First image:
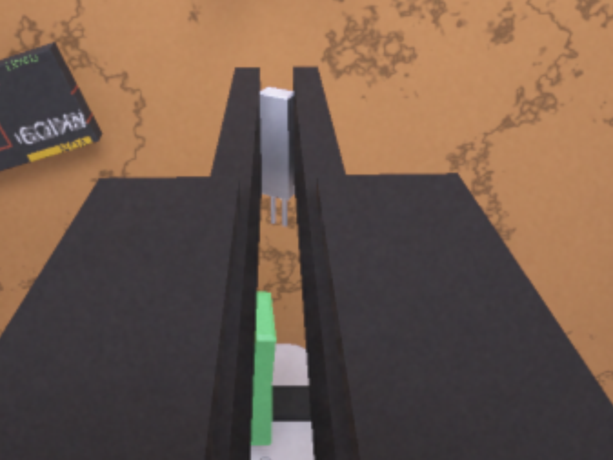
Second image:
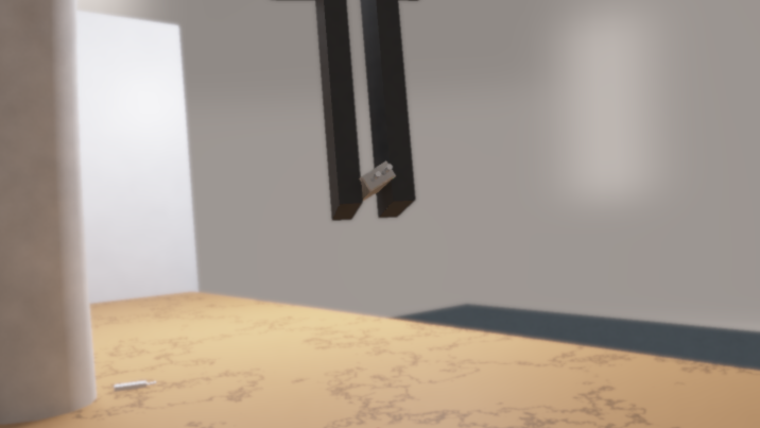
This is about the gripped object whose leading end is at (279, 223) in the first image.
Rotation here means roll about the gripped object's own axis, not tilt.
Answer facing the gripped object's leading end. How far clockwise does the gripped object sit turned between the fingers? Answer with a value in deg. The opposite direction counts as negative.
-29
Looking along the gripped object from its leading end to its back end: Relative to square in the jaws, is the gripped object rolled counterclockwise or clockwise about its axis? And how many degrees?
counterclockwise, 29°
